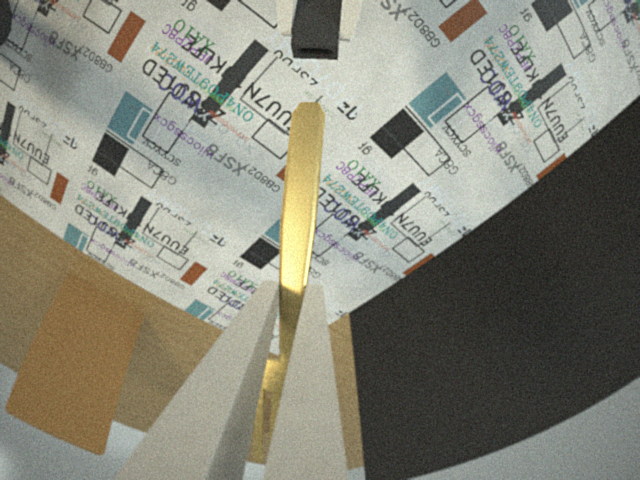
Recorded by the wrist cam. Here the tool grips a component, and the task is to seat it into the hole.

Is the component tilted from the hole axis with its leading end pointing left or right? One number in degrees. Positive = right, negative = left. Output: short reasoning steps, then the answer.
Leading end at (309, 103)
50 mm back along its center line: (295, 260)
If it were straight, that would be at (295, 260)
The difference has a component of 1.0 px left
At about 3.37 px/mm, that's 1.0 / 3.37 = 0.3 mm
Its back end leans asin(0.3 / 50) = 0° that way
Answer: 0

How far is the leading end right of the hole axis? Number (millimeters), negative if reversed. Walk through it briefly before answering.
Leading end at (309, 103), hole at (314, 52)
Gap along the axis ≈ 20.0 mm
Pushed straight in, it lands at (314, 52)
Its miss has a component of 0.1 px left
Scale that way ≈ 2.95 px/mm
Offset = 0.1 / 2.95 = 0.0 mm
Answer: 0.0

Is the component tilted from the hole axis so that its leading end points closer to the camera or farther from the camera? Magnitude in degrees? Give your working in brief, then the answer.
If it were straight, the component would be seen about 66° from end-on
It's seen about 63° from end-on
Its back end leans 66 - 63 = 3° closer to the camera, so its leading end points farther from the camera
Answer: Farther, 3 deg
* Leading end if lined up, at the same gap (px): (309, 103)
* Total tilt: 3 deg
